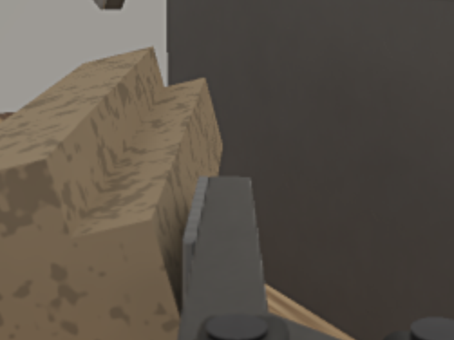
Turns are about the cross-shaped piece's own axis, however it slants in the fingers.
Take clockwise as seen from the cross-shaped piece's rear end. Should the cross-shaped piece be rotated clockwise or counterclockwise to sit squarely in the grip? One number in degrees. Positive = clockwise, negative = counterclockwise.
15
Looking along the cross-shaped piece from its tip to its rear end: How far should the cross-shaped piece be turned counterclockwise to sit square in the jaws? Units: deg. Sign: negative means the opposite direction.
15
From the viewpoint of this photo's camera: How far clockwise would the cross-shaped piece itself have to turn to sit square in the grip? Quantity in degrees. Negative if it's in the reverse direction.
15
